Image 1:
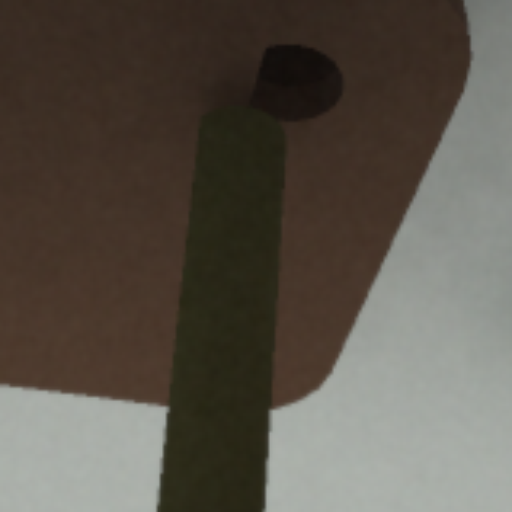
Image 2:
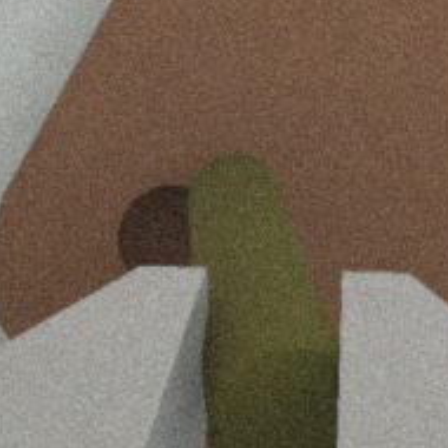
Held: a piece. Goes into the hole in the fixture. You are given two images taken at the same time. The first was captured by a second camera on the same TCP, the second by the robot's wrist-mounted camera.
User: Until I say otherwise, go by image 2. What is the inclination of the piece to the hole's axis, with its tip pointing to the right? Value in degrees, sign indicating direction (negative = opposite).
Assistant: -0.4
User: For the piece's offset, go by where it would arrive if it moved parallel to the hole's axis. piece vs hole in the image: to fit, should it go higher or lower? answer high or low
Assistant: low
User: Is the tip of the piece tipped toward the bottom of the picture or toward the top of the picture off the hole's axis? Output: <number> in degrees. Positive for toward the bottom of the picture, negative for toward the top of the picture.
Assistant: -1.7
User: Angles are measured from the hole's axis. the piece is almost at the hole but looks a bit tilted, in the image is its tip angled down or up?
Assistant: its tip is angled up.
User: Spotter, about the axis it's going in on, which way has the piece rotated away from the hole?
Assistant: Counterclockwise
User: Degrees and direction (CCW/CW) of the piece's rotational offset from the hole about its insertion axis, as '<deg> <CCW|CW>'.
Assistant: 28.1 CCW
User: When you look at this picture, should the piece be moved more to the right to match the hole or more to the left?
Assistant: left
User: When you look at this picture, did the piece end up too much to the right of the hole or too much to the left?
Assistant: right
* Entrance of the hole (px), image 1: (289, 83)
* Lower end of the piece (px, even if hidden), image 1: (238, 136)
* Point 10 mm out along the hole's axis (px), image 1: (286, 163)
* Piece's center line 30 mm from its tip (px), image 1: (215, 404)
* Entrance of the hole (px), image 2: (171, 238)
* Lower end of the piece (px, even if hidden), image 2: (236, 201)
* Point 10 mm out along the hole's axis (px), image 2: (171, 258)
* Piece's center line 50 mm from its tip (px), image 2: (275, 353)
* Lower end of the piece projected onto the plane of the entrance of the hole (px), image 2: (235, 198)
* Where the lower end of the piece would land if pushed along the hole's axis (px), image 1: (239, 121)
